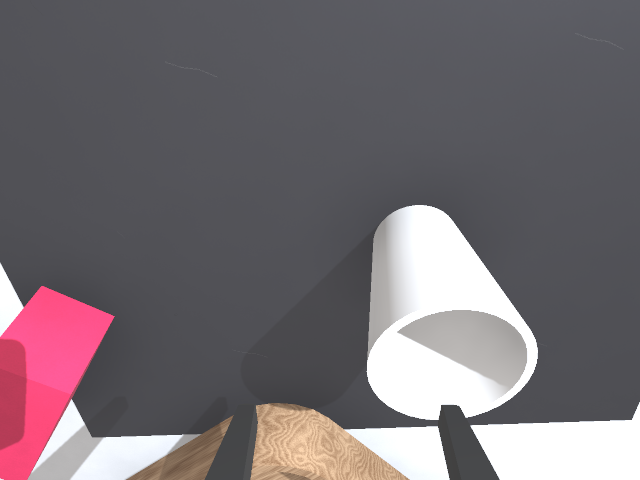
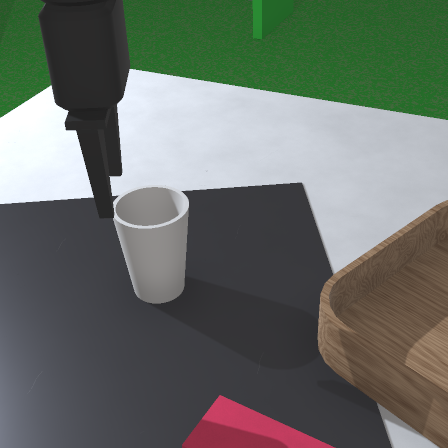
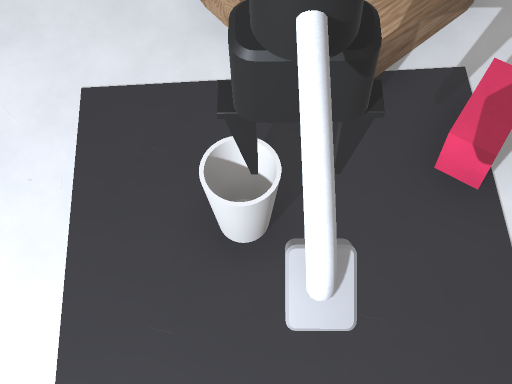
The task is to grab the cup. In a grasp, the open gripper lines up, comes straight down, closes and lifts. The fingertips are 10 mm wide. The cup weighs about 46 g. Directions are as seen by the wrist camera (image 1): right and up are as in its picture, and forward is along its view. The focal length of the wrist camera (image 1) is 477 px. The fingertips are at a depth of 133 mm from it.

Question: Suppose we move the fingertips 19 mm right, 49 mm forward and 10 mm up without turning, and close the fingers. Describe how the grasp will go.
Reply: It's held firmly, and lifts cleanly.

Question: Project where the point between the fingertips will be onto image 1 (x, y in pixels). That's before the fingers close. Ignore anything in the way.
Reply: (391, 341)

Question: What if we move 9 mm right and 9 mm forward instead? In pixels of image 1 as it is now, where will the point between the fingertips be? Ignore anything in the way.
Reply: (377, 401)

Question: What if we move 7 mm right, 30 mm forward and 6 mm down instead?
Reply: (362, 397)

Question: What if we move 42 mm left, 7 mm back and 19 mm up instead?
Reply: (190, 350)

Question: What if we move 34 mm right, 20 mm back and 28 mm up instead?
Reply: (496, 325)

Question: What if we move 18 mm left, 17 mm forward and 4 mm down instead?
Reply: (288, 408)

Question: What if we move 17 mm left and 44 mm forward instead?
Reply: (294, 370)
